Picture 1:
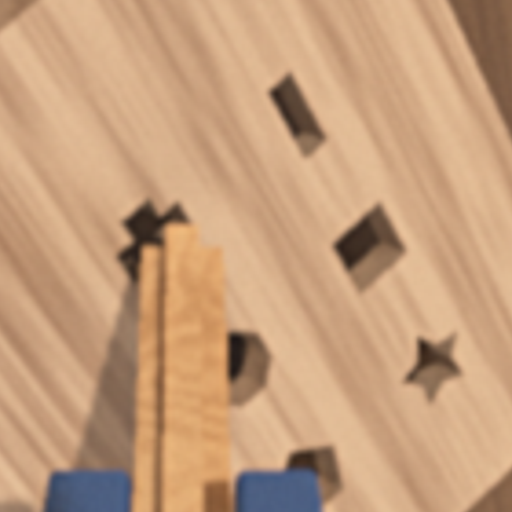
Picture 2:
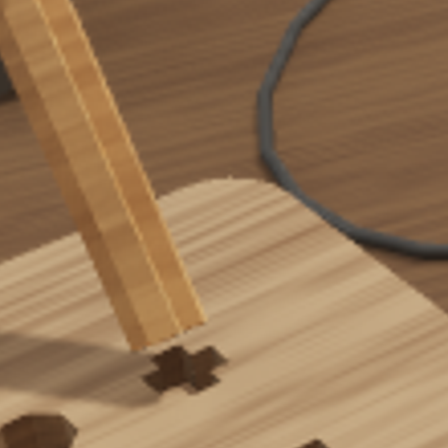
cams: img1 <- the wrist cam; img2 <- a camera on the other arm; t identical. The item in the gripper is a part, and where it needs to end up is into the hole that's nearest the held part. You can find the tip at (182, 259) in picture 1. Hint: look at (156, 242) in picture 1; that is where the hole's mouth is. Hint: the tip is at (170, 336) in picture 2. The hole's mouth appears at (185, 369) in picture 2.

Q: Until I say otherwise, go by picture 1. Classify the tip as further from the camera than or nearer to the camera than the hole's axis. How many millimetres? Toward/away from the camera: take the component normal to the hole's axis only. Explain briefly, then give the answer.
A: Picture 1: tip at (182, 259), hole at (156, 242)
Picture 2: tip at (170, 336), hole at (185, 369)
Let g be the gap along the axis, d the offset away from picture 1's camera, and s the offset downward in picture 1
s ≈ 0.5 mm
In picture 1 it looks 3.4 mm out along the axis: 0.52 g + 0.85 d = 3.4
In picture 2 it looks 3.9 mm out along the axis: 0.81 g - 0.47 d + 0.34 s = 3.9
Solving: g = 5.1 mm, d = 0.9 mm
Answer: 0.9 mm further
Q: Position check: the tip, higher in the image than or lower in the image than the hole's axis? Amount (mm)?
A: 0.5 mm lower
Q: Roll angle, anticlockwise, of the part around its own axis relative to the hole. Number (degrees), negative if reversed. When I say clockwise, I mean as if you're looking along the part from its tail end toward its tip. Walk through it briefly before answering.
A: Across its tip, its midline runs from (142, 259) to (223, 259)
Matched to the hole, that would run from (147, 276) to (218, 242)
So it's rolled about 29° clockwise
Answer: -29
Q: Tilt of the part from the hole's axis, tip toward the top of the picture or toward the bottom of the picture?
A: Up
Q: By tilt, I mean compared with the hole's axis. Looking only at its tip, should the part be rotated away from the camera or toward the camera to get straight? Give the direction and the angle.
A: Toward the camera, 19°
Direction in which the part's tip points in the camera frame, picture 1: [0.00, -0.68, 0.73]
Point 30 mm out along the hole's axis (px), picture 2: (139, 136)
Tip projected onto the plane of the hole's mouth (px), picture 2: (177, 373)
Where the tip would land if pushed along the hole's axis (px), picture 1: (160, 249)
